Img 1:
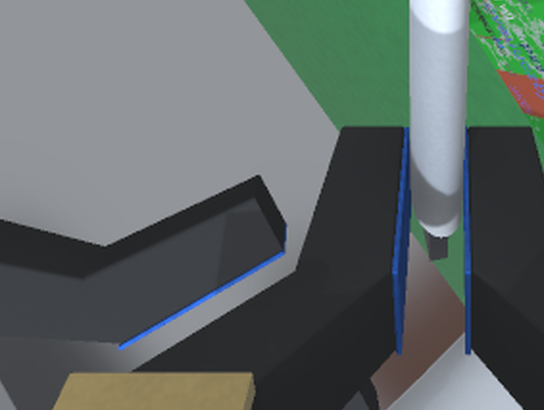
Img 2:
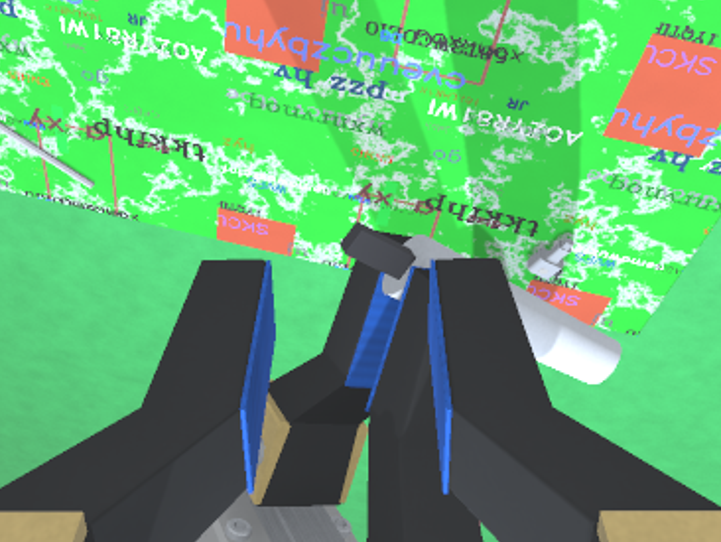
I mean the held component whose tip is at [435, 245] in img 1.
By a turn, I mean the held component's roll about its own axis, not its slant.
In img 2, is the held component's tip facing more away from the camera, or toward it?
toward
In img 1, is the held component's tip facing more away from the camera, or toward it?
away
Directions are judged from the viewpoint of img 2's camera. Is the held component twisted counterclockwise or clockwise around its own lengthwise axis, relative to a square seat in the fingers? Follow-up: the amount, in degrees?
clockwise, 12.5°
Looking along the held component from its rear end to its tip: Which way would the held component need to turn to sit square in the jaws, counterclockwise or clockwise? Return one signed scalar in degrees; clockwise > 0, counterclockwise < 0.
12.5
